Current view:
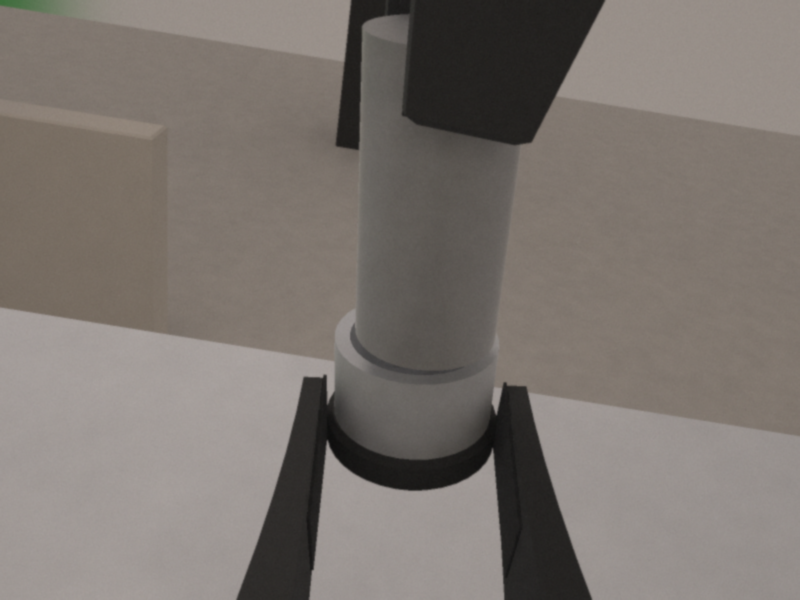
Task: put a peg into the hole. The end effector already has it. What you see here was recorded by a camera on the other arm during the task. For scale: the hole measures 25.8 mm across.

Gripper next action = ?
Move the peg 1.4 mm left and 6.8 mm farther from the camera. Then guide it straight in.

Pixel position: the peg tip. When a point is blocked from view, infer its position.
(425, 329)

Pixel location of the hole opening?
(417, 336)

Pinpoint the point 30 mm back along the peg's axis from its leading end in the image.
(437, 172)

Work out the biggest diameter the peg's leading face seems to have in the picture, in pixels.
140 px

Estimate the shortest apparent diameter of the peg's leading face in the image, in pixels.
75 px

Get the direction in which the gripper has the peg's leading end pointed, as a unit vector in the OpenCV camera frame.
[-0.05, 0.86, 0.51]

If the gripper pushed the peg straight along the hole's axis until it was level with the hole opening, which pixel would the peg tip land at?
(423, 356)

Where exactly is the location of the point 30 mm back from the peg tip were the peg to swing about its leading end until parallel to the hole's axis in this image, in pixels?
(437, 171)
